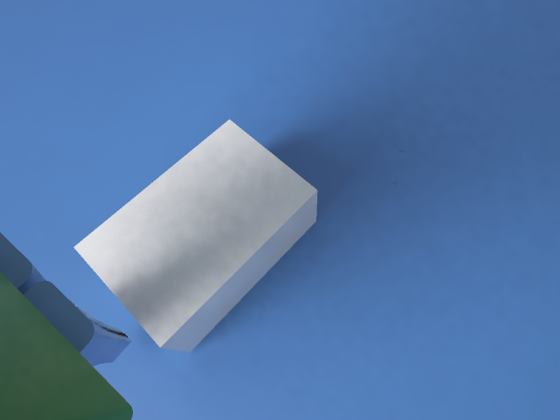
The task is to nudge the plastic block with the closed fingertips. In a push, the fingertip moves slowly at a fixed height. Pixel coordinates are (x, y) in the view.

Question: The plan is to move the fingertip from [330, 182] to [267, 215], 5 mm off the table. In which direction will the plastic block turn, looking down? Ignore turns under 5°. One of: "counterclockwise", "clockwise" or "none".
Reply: none

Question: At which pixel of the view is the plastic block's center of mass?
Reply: [210, 232]

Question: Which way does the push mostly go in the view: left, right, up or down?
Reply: left
